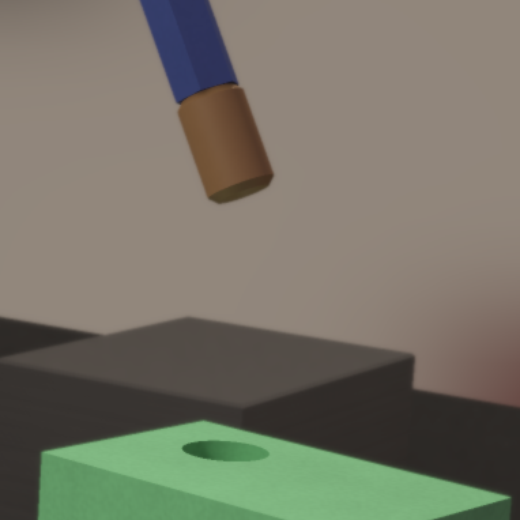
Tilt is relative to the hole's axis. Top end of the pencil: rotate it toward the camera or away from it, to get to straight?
Toward
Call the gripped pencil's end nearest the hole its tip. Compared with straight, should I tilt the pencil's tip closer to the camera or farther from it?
Farther from the camera.
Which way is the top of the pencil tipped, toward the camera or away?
away
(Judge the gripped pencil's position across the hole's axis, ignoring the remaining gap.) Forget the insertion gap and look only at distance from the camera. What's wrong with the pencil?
Too close to the camera.
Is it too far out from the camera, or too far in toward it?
Too far in toward the camera, 6.3 mm.
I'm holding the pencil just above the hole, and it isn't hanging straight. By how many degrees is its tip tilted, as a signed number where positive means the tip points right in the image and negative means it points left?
23°
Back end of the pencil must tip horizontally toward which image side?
Right
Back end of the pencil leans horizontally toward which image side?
Left
